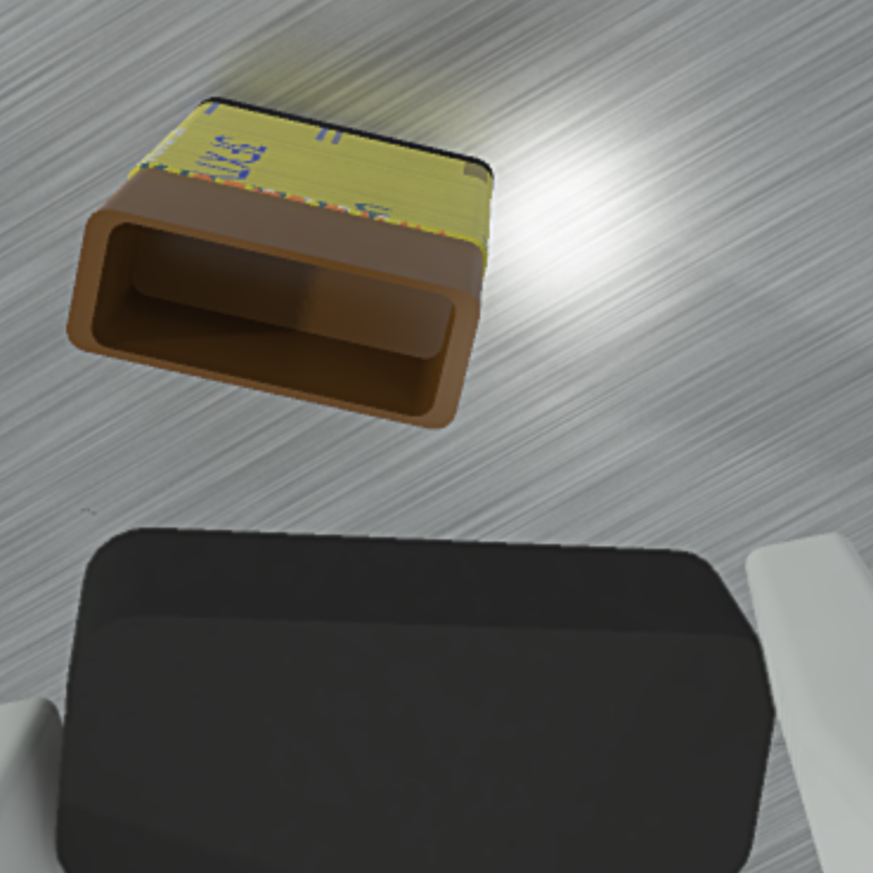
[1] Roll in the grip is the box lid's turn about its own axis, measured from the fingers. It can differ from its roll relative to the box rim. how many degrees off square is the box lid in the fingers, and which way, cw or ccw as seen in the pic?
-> 20.2° cw
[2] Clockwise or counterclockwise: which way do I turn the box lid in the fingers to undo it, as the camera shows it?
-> counterclockwise
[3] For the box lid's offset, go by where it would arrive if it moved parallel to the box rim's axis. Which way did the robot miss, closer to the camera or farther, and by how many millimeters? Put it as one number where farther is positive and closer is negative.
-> +2.5 mm
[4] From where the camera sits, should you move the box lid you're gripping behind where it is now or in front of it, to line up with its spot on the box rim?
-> In front
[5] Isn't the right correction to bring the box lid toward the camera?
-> Yes
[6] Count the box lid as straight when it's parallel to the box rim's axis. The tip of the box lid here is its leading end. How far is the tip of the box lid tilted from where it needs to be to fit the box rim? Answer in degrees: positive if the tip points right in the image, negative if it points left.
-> -9.7°
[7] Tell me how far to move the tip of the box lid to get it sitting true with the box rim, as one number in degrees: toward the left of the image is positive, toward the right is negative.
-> -9.7°
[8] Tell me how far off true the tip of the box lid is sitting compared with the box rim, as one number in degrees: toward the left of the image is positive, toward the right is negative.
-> 9.7°
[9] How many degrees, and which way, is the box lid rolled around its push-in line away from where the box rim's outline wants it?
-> 6.3° counterclockwise.
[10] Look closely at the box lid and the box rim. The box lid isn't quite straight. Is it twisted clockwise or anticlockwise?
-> anticlockwise
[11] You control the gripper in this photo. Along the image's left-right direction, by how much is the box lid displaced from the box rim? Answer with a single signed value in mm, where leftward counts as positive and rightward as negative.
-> -21.8 mm
